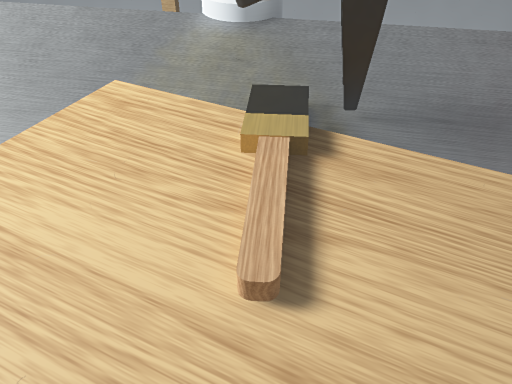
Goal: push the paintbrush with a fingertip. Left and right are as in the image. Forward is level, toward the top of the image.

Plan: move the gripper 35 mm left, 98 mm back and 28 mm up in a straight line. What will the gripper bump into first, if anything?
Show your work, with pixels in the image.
Path of the gripper's tip: (349, 107) to (315, 151)
Height above the table: 6 mm to 34 mm
Nothing is in the way.
Answer: Nothing
